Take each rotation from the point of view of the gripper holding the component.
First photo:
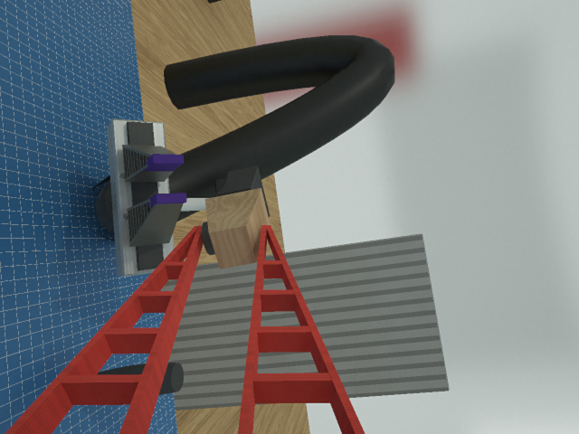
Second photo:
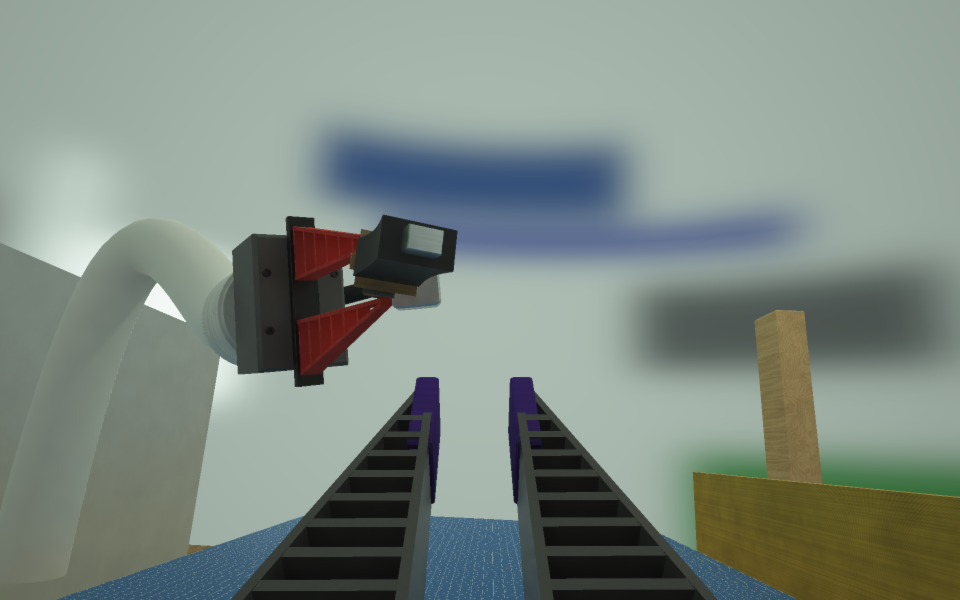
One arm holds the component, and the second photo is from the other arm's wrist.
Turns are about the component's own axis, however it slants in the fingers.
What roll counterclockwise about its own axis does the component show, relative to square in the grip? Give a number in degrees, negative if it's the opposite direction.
11
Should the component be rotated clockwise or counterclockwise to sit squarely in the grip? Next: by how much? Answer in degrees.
Clockwise, 11 deg
